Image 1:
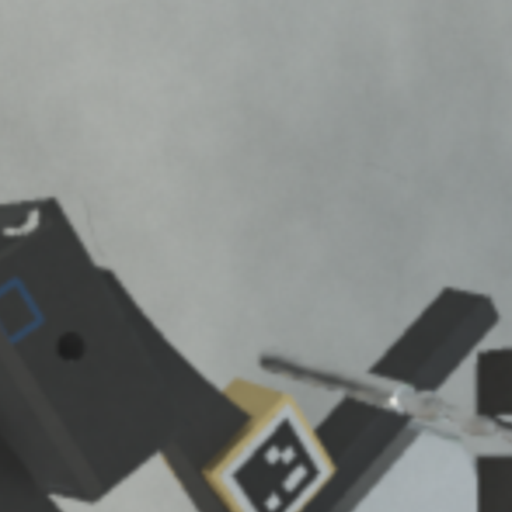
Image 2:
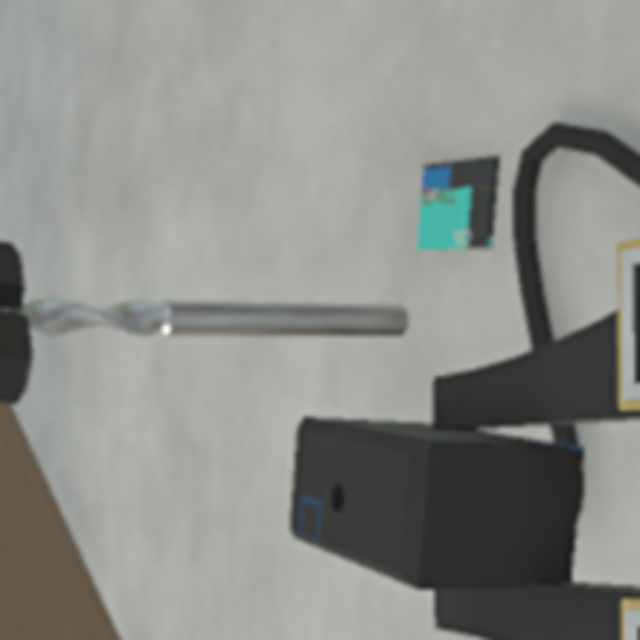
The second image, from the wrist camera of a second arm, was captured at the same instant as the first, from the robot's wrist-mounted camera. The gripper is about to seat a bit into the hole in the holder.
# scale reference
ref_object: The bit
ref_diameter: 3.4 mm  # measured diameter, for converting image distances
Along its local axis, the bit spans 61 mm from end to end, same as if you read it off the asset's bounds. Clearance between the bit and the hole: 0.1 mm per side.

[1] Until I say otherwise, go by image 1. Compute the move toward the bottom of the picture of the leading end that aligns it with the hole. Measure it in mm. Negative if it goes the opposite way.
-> 0
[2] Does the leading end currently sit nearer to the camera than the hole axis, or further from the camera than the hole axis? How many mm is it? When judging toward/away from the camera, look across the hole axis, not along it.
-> further, 26 mm
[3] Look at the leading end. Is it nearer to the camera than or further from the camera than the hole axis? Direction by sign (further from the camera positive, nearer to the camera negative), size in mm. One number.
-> 26
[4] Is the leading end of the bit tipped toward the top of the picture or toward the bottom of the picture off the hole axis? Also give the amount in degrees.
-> up, 7.9 deg
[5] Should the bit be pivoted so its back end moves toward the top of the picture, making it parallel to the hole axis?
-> yes
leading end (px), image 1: (268, 358)
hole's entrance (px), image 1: (71, 347)
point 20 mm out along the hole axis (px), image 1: (156, 351)
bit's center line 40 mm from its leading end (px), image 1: (480, 421)
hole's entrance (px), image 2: (337, 498)
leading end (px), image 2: (402, 320)
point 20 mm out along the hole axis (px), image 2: (177, 495)
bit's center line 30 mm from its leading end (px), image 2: (136, 318)
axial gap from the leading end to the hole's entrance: 2 mm
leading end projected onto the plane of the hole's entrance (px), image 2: (418, 322)
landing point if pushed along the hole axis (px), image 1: (260, 357)
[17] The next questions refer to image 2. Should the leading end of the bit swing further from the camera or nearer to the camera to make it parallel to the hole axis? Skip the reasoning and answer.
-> nearer
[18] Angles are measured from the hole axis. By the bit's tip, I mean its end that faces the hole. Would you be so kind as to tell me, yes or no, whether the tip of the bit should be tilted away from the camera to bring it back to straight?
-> No
